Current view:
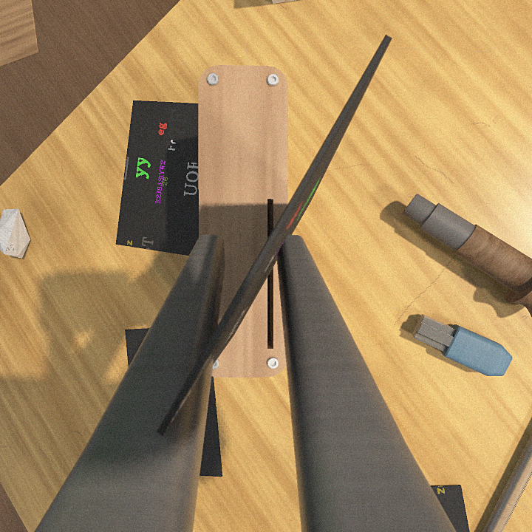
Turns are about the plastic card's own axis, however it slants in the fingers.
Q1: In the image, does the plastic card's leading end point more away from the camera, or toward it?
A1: away
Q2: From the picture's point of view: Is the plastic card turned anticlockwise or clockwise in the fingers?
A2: clockwise
